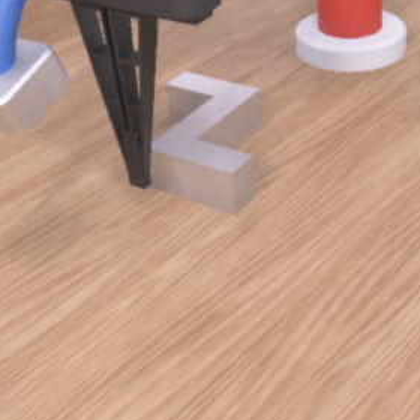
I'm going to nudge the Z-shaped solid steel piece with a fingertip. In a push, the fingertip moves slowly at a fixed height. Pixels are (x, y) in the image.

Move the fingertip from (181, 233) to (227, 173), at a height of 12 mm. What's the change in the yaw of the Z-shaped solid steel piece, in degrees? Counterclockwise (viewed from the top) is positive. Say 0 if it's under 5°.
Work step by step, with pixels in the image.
In the image, it goes mostly up.
The center of mass is at (207, 136). Projected to the push's height, it's at (208, 140).
The push's line passes right of the center of mass.
Pushing up, right of the center of mass, turns it counterclockwise.
Answer: 8
